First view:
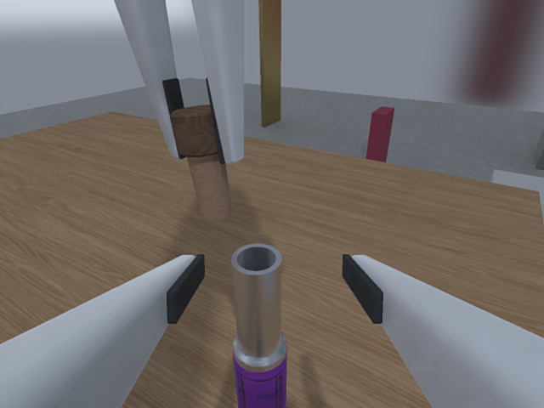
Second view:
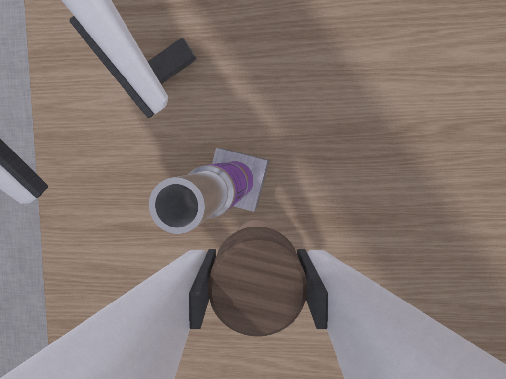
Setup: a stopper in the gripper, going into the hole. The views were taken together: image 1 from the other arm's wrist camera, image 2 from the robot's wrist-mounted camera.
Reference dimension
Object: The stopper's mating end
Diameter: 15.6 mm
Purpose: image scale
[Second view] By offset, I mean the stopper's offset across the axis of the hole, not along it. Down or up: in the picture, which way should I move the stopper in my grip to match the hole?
up
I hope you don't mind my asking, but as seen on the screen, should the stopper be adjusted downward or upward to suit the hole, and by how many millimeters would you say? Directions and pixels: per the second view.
Upward, 10 mm
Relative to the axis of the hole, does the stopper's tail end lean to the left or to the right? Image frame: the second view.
right
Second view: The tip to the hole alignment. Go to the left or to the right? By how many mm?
left, 29 mm
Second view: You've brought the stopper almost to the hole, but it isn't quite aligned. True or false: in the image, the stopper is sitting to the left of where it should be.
False
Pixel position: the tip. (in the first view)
(216, 213)
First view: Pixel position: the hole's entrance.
(256, 258)
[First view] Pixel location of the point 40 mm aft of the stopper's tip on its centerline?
(200, 125)
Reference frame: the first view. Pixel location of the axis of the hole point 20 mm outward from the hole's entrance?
(254, 215)
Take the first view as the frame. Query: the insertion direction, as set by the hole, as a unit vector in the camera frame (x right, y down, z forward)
[0.01, 0.88, 0.48]
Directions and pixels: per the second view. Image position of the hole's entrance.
(176, 205)
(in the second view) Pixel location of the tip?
(256, 240)
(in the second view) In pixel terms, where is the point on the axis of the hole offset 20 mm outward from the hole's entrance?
(156, 214)
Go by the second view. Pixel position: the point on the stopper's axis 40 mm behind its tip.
(257, 280)
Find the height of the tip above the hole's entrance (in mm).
7 mm
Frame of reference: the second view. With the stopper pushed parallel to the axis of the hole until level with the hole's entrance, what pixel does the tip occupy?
(258, 235)
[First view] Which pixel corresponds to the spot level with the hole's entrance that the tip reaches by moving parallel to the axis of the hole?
(217, 226)
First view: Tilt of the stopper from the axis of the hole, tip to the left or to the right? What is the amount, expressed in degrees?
right, 4.4°
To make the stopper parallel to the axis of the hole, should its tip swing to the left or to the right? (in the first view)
left
